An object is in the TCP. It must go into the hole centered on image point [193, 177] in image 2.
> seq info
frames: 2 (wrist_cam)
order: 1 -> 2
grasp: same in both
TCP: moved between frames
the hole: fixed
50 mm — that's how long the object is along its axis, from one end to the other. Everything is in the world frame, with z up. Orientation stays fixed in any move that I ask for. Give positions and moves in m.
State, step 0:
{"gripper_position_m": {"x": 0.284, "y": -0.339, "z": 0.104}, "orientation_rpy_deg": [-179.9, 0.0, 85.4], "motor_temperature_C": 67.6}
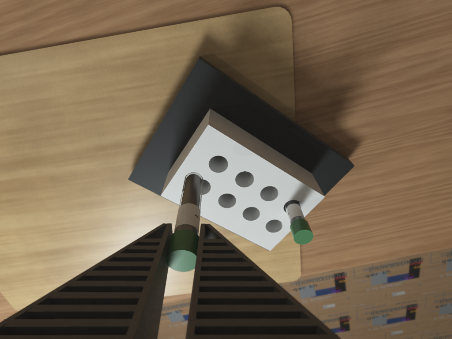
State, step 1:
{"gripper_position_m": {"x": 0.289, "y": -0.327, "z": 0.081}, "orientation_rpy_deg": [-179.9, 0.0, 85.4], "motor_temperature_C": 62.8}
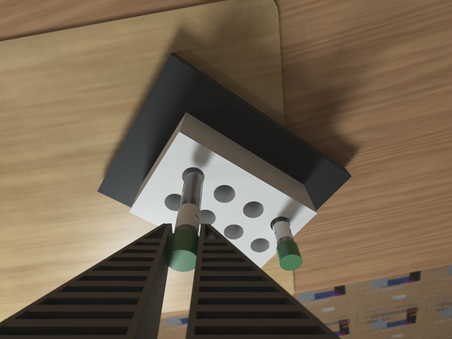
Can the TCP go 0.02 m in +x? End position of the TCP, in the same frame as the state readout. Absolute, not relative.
{"x": 0.309, "y": -0.327, "z": 0.081}
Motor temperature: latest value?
62.8 C
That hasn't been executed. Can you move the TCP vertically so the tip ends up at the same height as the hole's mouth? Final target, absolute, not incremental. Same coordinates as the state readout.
{"x": 0.289, "y": -0.327, "z": 0.076}
